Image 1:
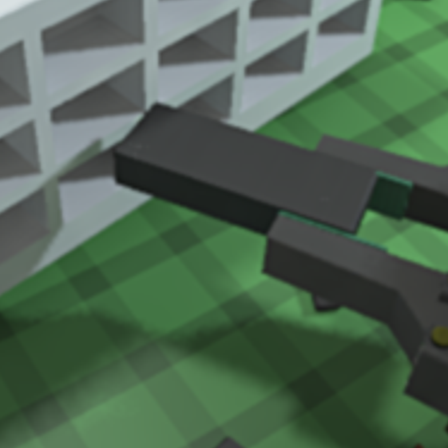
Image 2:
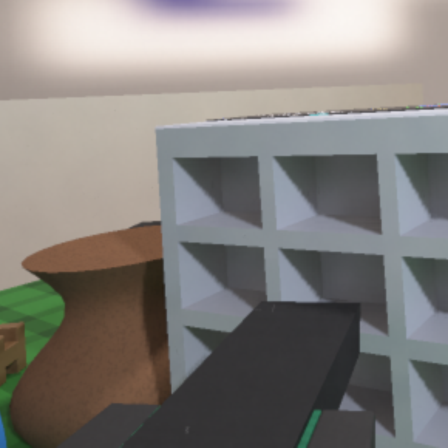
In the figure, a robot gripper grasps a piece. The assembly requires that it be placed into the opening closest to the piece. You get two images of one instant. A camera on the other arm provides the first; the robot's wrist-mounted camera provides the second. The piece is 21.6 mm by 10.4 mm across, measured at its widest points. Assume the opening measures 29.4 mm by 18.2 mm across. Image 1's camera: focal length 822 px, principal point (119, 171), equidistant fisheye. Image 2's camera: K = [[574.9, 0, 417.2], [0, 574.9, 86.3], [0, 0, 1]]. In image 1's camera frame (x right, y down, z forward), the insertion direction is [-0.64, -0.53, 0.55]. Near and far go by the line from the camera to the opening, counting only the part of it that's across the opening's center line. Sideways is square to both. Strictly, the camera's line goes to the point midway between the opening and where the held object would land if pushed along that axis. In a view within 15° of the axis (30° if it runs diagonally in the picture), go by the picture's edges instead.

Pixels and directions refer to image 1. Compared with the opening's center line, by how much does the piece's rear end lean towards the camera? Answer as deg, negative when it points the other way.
-12
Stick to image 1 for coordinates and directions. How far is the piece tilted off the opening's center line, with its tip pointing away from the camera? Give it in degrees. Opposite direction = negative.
-12
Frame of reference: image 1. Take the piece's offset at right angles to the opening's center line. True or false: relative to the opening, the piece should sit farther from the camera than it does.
False
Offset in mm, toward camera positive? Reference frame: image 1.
-4 mm
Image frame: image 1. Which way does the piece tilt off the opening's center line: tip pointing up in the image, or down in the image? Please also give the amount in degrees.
Down, 18°
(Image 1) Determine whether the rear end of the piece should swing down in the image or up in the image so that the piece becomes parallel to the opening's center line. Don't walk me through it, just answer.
Down
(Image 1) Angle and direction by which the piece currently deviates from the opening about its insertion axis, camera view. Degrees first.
3° clockwise
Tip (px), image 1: (133, 140)
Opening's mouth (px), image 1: (100, 111)
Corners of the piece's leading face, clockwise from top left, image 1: (151, 104), (151, 131), (113, 178), (112, 150)
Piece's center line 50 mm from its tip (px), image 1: (328, 205)
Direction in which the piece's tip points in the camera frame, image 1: [-0.88, -0.31, 0.37]
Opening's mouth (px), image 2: (330, 290)
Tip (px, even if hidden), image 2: (311, 324)
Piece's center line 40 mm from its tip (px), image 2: (244, 429)
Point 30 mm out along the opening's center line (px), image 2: (241, 344)
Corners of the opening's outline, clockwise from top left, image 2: (278, 248), (383, 254), (388, 336), (282, 322)
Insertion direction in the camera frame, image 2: [0.42, -0.02, 0.91]
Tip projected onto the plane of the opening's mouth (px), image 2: (337, 307)
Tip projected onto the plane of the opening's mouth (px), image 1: (106, 119)
